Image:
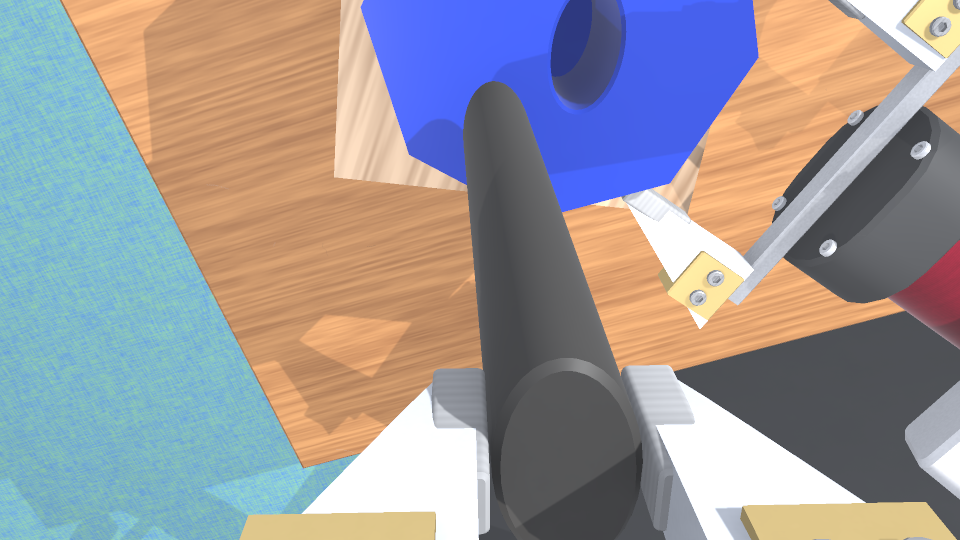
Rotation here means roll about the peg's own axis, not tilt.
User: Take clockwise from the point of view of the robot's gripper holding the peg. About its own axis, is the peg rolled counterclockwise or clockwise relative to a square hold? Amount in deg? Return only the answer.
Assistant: 5 deg counterclockwise
